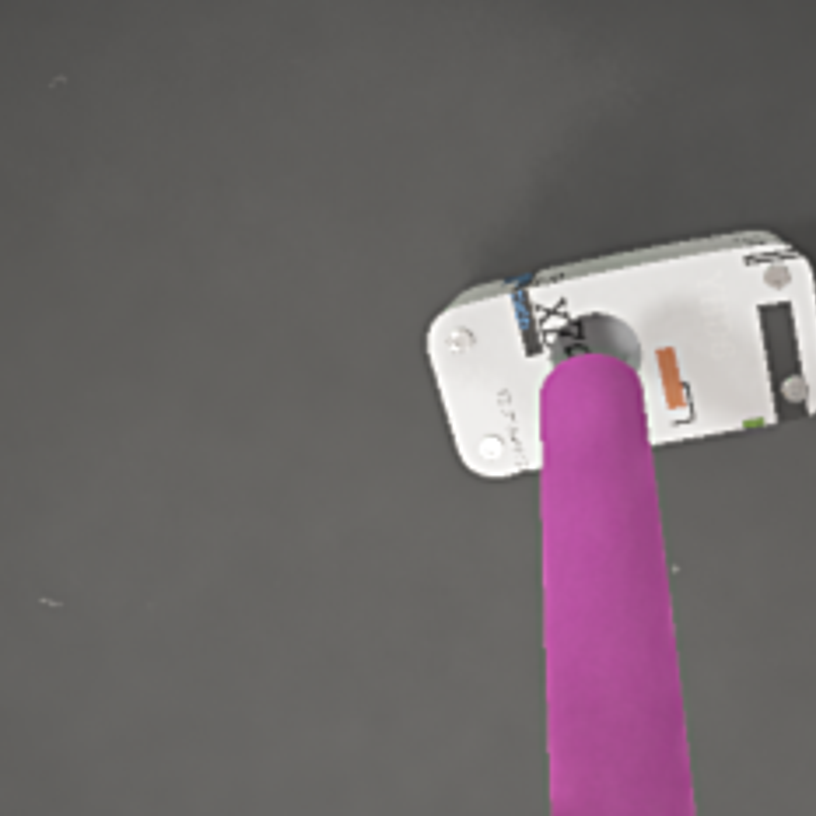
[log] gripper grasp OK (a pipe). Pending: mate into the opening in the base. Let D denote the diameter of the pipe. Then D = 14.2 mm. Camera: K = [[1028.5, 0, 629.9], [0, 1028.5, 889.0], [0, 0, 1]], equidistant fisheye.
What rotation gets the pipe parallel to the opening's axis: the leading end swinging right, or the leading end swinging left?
right
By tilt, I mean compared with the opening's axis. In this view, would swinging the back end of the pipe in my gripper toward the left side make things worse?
No
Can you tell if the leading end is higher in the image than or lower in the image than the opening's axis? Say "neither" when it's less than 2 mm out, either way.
neither
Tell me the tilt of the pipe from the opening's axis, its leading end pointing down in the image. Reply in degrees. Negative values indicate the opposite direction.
-24
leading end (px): (591, 394)
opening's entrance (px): (596, 355)
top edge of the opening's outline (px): (595, 312)
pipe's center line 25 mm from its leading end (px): (601, 520)
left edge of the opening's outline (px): (550, 356)
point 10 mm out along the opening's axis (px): (594, 369)
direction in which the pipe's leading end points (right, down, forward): [-0.07, -0.91, 0.41]
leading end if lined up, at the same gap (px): (590, 394)
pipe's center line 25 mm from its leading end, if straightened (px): (584, 448)
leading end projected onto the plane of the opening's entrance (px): (597, 355)
